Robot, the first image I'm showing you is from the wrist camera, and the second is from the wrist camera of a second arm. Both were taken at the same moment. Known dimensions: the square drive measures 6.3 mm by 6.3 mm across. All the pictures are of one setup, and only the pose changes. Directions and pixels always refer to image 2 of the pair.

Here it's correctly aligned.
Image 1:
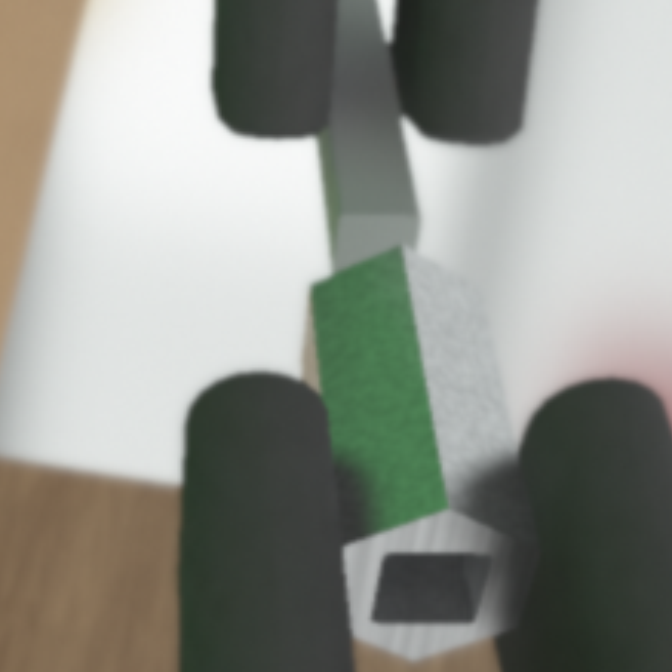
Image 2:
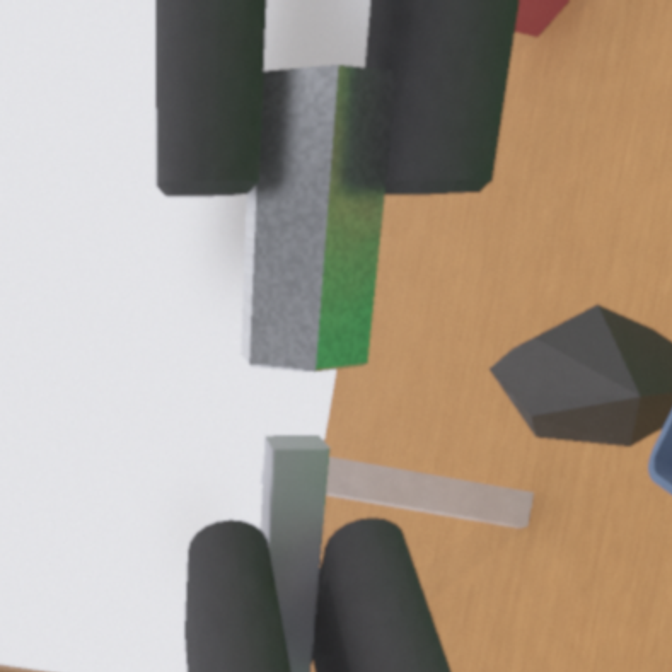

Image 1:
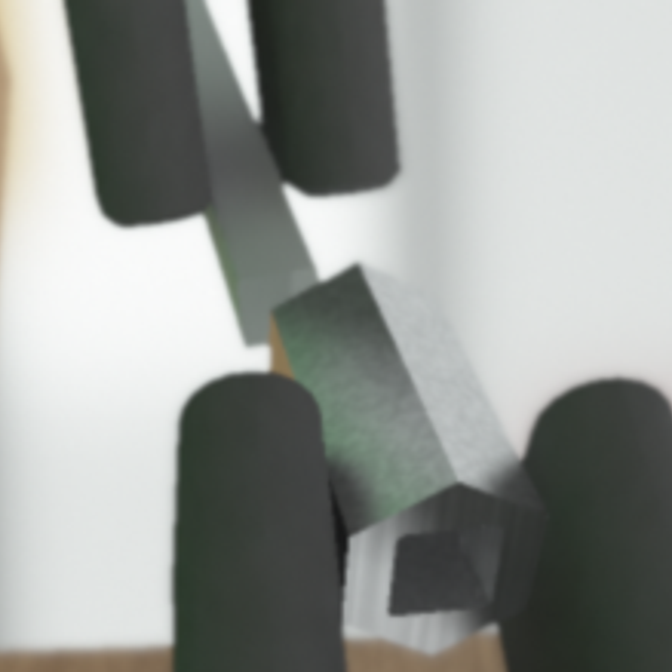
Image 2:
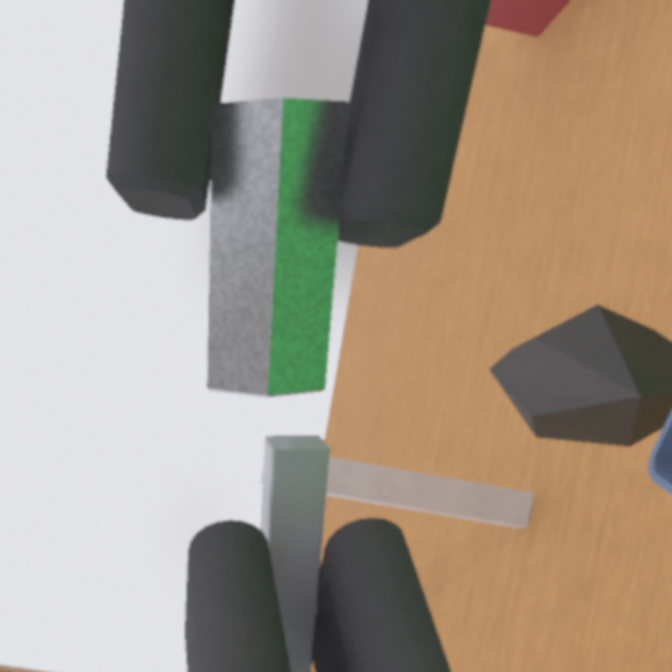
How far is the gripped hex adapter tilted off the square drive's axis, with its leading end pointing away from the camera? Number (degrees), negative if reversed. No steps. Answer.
0

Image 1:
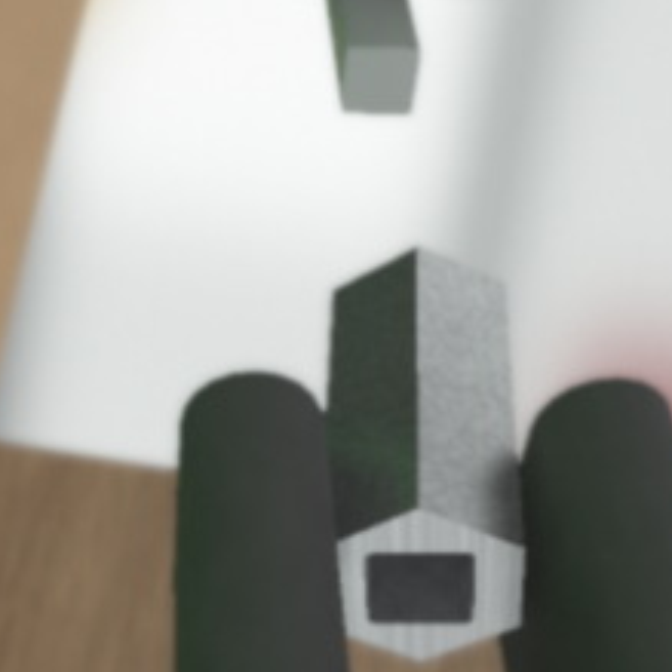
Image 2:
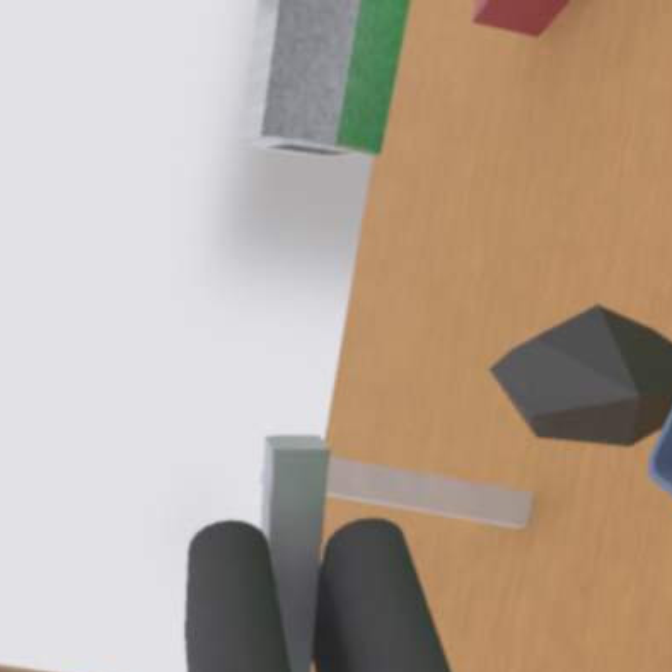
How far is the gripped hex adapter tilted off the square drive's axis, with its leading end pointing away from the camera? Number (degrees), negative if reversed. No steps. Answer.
-1

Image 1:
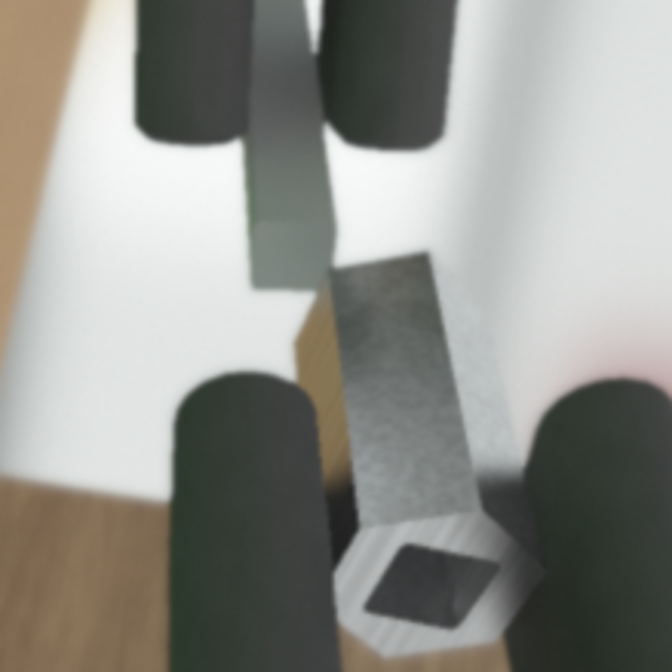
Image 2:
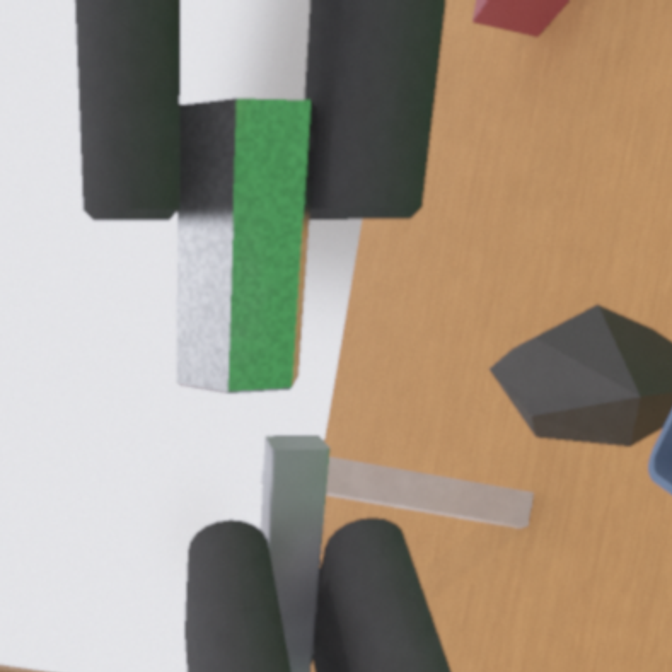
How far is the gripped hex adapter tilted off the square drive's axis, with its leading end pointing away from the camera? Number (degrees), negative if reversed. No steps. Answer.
0
